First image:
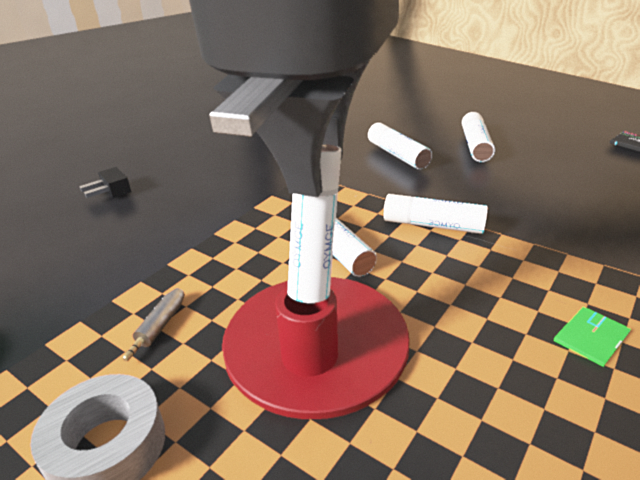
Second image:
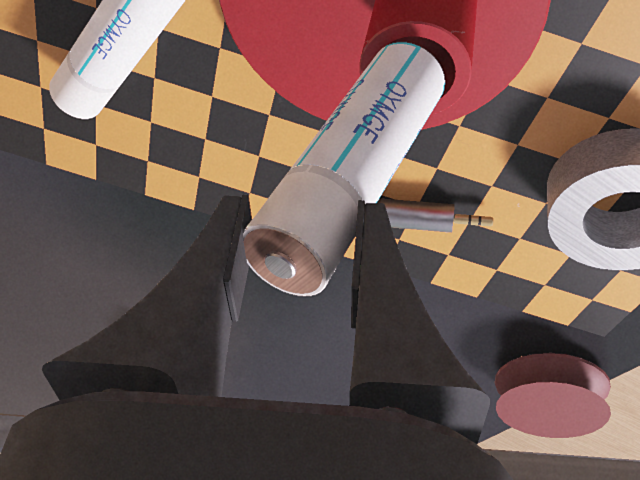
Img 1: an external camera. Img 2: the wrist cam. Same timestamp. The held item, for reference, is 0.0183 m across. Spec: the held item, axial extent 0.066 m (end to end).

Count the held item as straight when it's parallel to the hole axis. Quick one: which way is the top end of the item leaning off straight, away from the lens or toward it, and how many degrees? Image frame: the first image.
Away from the lens, 13°

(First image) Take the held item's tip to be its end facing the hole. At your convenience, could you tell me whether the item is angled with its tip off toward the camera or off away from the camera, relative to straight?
Toward

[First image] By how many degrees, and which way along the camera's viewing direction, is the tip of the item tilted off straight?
13° toward the camera

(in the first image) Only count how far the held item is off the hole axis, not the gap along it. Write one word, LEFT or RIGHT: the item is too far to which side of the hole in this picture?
RIGHT

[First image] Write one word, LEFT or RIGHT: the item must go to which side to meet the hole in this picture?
LEFT

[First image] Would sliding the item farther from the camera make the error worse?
Yes

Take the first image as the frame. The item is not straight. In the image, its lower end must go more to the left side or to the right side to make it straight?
right

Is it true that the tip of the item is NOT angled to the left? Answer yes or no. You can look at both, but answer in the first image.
no

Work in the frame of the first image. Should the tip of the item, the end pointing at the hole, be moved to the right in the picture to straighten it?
Yes
